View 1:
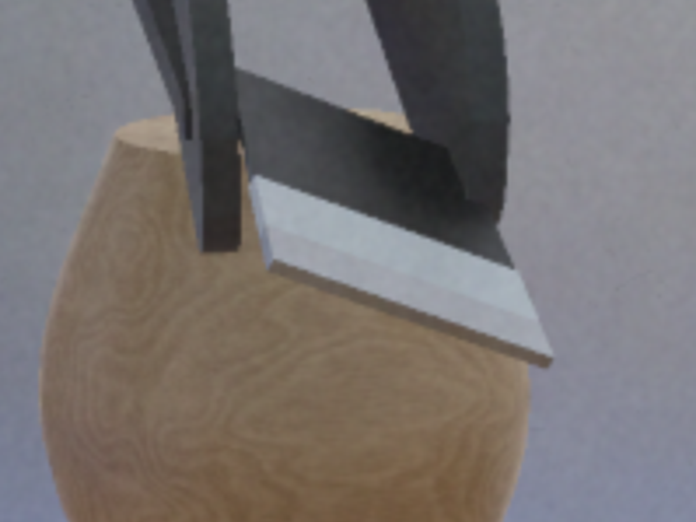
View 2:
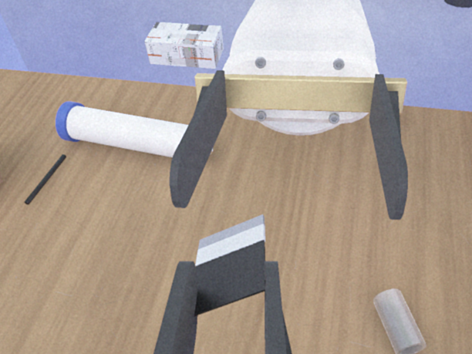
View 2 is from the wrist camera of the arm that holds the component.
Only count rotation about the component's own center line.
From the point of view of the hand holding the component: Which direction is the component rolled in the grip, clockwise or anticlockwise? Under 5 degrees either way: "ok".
Anticlockwise
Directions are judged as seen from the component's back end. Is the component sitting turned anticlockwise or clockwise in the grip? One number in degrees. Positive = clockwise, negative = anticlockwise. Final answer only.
-26.0
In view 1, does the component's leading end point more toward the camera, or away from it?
Toward
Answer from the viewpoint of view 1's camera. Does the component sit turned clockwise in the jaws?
Yes
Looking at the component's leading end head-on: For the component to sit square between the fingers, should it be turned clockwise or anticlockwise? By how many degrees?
26.0 degrees anticlockwise
